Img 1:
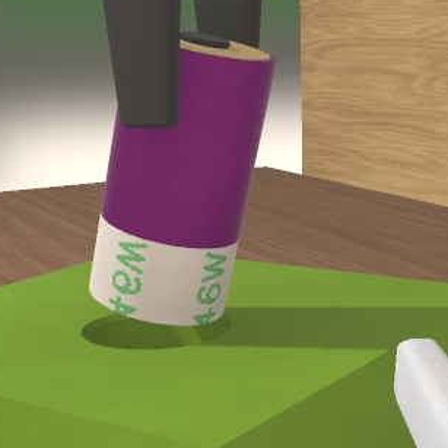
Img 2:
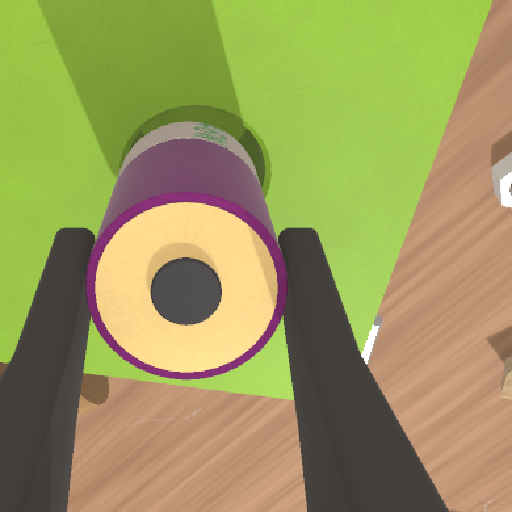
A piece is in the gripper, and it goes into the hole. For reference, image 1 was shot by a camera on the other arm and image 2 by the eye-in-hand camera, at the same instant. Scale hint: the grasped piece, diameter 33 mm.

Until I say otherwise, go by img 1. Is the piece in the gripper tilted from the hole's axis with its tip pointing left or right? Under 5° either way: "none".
Left
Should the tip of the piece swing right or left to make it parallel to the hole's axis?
Right
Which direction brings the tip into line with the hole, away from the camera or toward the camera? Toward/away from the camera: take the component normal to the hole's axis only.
Toward
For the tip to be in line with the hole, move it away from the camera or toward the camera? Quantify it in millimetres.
Toward, 1.8 mm
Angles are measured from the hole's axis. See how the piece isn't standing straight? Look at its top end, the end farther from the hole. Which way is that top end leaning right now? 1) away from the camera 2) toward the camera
2
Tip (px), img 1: (156, 299)
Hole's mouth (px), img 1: (156, 327)
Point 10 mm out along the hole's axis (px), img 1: (154, 287)
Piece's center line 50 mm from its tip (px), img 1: (194, 92)
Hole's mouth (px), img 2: (195, 175)
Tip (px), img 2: (187, 191)
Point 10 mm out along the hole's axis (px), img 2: (195, 196)
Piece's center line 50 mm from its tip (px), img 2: (186, 266)
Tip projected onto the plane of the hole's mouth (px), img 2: (187, 177)
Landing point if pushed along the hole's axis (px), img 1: (158, 325)
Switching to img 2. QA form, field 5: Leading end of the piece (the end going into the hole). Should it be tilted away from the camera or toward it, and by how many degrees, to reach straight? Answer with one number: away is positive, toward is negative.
-15°
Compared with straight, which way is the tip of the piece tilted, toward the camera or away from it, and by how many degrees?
Away from the camera, 15°
